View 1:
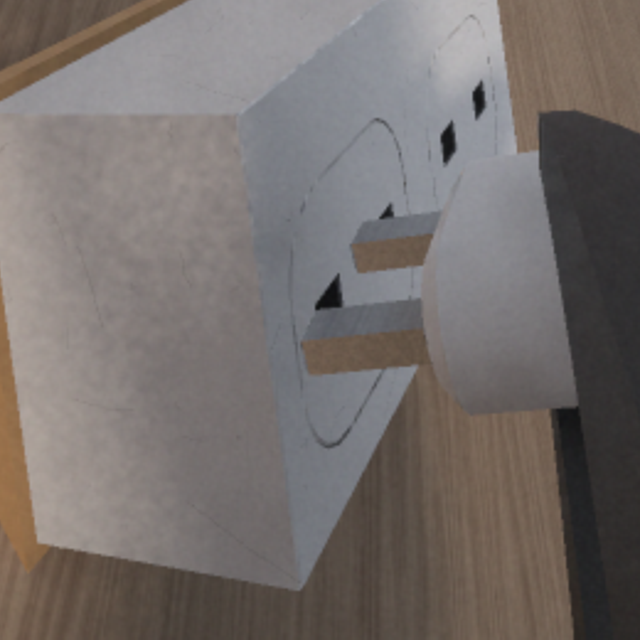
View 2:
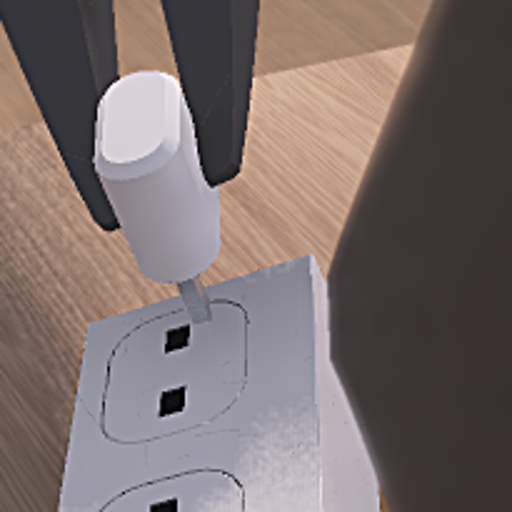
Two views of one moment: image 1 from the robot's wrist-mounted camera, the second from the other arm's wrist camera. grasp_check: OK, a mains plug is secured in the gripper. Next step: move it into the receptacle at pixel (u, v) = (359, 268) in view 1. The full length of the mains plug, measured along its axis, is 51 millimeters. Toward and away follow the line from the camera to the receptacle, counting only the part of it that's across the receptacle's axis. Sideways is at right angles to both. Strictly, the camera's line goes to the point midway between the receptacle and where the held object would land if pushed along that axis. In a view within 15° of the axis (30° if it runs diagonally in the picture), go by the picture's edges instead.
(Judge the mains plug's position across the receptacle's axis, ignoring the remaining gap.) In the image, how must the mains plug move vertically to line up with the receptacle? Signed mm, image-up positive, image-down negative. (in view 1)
+2.9 mm

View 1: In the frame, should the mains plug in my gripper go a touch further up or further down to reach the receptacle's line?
up

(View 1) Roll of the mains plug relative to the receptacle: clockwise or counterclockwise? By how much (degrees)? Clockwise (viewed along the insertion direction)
0 degrees

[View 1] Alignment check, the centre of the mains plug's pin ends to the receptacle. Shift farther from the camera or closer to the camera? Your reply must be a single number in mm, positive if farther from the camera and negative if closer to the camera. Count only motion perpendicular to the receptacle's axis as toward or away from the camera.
22.5

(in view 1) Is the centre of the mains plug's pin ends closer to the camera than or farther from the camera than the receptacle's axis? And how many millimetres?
22.5 mm closer

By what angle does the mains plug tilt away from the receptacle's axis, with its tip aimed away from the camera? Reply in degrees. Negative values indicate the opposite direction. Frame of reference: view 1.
-3

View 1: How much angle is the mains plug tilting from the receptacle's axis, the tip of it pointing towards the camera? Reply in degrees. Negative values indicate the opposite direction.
3
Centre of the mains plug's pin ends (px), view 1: (335, 291)
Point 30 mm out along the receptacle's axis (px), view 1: (563, 280)
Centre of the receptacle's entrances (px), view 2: (174, 369)
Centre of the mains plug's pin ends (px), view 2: (202, 281)
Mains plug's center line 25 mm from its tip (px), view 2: (169, 203)
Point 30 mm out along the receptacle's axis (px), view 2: (119, 268)
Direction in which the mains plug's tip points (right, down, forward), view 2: [0.33, 0.73, 0.60]
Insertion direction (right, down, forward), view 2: [0.42, 0.77, 0.47]
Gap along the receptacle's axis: 6.3 mm
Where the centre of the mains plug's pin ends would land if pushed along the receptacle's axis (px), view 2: (212, 301)
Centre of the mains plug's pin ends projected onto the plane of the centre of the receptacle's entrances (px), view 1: (290, 287)
